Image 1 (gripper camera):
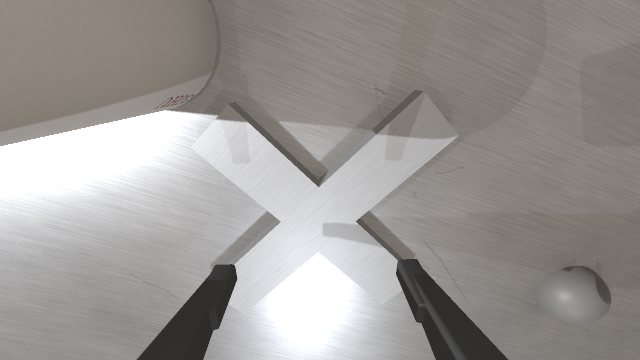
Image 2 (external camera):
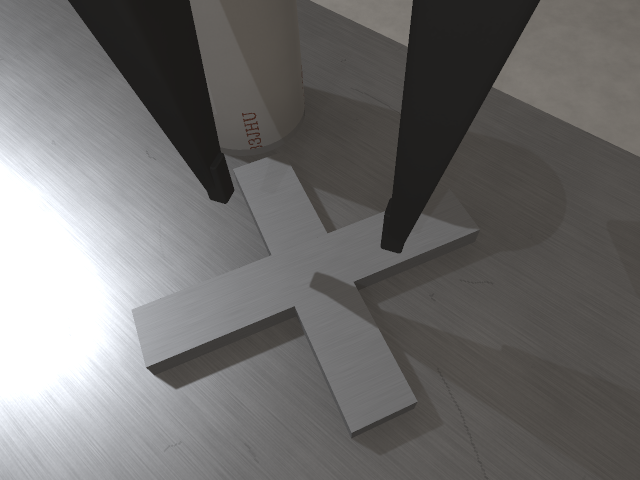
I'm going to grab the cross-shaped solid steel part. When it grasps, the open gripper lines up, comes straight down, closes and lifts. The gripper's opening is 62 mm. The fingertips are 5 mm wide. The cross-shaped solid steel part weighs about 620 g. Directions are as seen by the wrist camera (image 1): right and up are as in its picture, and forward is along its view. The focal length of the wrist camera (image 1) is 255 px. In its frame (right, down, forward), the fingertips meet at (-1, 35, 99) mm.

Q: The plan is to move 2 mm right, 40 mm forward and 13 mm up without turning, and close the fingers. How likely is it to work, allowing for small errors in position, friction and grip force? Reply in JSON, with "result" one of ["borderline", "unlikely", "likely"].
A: {"result": "likely"}

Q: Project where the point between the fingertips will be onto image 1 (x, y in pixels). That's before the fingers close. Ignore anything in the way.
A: (321, 219)

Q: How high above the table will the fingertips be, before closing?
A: 6 mm
